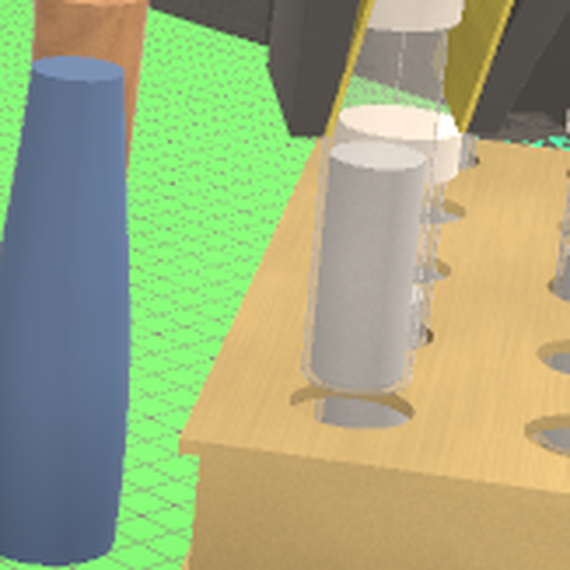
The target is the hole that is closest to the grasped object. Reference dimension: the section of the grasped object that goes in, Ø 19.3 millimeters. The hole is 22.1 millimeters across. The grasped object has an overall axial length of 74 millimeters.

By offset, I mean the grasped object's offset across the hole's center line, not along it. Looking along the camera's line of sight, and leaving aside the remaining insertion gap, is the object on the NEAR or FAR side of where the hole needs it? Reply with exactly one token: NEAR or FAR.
NEAR

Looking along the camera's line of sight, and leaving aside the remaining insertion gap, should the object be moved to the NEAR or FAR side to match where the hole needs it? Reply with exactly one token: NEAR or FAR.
FAR
